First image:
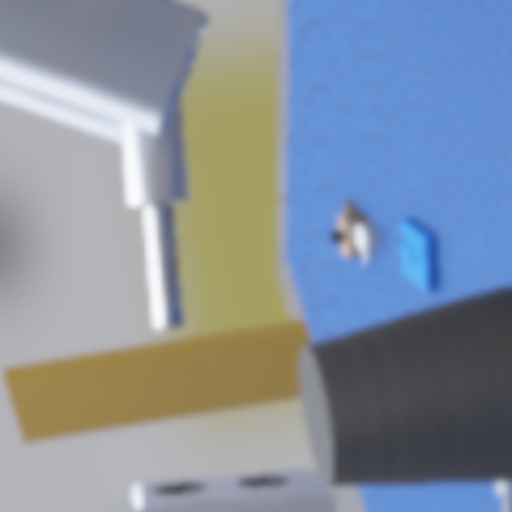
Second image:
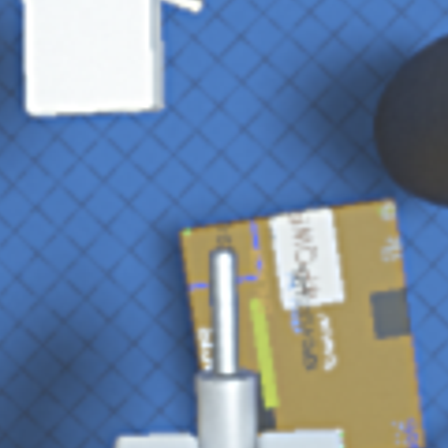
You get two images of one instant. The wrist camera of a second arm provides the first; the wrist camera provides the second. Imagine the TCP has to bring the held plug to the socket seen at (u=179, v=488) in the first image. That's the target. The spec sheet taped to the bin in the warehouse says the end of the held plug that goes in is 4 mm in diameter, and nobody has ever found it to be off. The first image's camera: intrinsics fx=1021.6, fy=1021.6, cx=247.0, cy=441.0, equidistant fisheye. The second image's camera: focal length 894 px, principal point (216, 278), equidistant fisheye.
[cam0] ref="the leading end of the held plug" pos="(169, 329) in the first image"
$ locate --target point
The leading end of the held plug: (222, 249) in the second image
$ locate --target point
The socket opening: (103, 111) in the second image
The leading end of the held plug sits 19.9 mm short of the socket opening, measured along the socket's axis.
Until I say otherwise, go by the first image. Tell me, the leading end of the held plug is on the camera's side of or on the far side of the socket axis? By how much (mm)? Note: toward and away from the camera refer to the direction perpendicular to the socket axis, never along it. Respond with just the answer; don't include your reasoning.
16 mm to the far side
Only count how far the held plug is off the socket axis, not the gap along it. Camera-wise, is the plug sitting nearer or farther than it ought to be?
farther
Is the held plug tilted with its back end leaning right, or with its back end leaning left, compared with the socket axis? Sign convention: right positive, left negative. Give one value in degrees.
-1
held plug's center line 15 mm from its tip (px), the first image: (161, 224)
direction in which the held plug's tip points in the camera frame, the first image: [0.08, 0.98, 0.16]
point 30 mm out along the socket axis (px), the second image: (112, 324)
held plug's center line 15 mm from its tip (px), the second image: (225, 354)
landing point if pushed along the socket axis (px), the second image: (218, 107)
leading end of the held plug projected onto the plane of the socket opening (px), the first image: (179, 467)
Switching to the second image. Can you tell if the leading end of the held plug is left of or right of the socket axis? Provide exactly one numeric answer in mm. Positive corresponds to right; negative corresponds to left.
16
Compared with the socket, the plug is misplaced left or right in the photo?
Right
